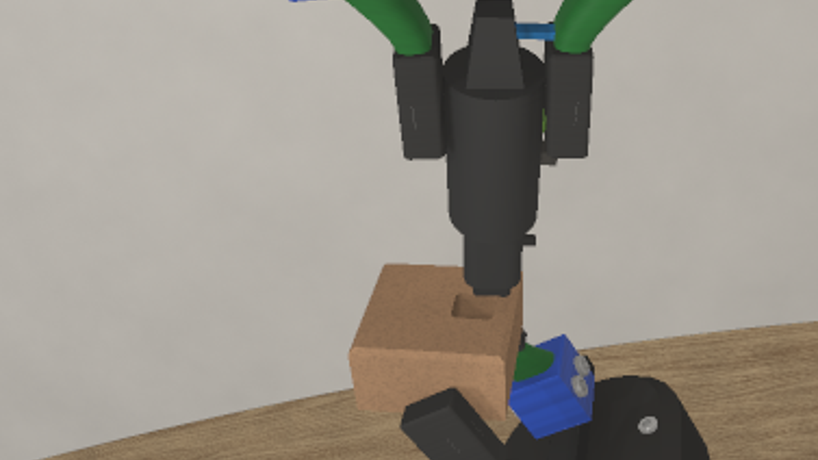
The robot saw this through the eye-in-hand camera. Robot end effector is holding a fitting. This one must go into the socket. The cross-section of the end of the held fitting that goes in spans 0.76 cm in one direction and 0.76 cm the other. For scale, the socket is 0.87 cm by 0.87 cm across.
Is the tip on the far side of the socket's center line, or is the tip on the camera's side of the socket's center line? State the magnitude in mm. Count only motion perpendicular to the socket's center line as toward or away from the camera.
2.7 mm to the far side
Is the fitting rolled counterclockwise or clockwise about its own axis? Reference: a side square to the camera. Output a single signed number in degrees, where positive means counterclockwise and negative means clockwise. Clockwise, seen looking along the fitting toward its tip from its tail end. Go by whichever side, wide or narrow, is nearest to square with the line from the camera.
1
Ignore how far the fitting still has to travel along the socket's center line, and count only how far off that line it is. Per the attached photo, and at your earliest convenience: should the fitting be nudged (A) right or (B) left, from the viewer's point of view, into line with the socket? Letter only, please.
B
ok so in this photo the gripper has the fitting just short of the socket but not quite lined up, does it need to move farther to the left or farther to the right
farther to the left
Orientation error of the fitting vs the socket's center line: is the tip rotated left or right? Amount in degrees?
2° left
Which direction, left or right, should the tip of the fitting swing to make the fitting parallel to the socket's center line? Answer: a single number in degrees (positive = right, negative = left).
2
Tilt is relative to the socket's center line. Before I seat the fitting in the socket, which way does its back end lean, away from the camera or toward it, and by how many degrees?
Toward the camera, by 12 degrees.
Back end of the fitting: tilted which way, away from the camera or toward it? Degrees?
Toward the camera, 12°
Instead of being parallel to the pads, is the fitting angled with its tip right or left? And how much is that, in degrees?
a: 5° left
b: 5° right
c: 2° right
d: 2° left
d
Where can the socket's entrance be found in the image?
(474, 306)
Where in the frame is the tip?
(491, 283)
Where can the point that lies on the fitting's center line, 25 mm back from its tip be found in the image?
(493, 190)
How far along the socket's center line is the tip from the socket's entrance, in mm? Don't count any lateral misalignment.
3.6 mm
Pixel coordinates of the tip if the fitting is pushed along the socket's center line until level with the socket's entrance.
(492, 297)
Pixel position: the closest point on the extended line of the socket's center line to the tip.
(473, 292)
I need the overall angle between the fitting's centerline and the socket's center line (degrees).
12
